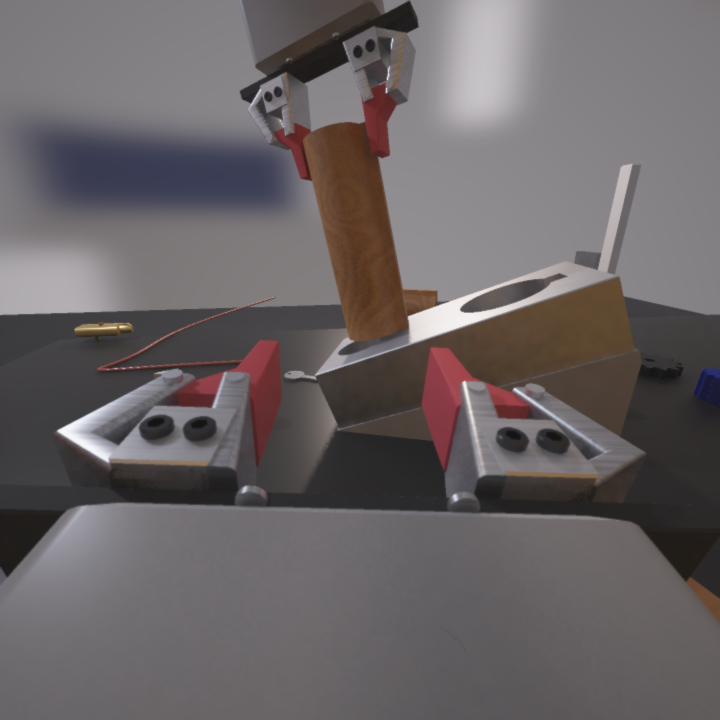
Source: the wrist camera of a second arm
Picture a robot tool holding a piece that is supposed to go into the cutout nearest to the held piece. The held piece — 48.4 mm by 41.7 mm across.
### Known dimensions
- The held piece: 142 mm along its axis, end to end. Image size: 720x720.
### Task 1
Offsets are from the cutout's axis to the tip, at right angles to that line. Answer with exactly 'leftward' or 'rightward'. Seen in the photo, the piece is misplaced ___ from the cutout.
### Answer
rightward

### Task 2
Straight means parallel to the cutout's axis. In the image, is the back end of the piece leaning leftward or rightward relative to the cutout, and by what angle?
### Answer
Rightward, 10°
